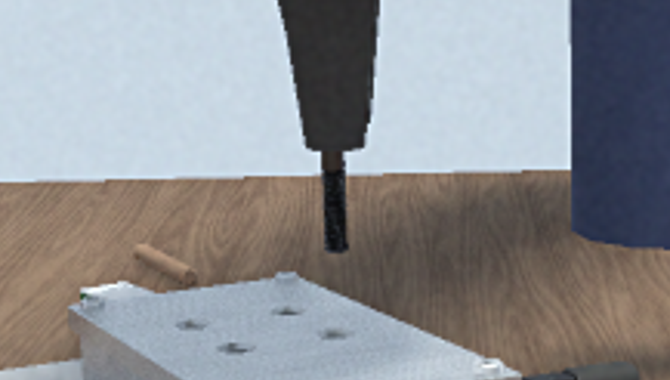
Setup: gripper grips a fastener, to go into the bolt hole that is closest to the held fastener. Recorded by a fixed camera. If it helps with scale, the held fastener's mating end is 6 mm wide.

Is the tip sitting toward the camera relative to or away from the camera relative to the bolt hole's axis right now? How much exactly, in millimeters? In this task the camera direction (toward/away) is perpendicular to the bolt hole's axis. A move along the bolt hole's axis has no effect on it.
Hard to tell from this view: somewhere between 9 mm toward and 4 mm away. A closer look or another angle would help.
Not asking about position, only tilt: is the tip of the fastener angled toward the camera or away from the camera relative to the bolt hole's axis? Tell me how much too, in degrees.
Can't tell exactly from this view: somewhere between 6° away and 36° away. I'd look again from closer, or from another side.
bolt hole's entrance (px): [335, 333]
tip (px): [336, 249]
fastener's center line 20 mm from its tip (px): [333, 173]
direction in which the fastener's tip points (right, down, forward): [0.09, 0.91, 0.40]
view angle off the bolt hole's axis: 75°
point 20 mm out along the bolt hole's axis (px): [333, 255]
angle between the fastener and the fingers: 0°
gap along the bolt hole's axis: 21 mm
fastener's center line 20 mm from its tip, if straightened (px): [334, 169]
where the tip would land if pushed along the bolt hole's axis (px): [338, 333]
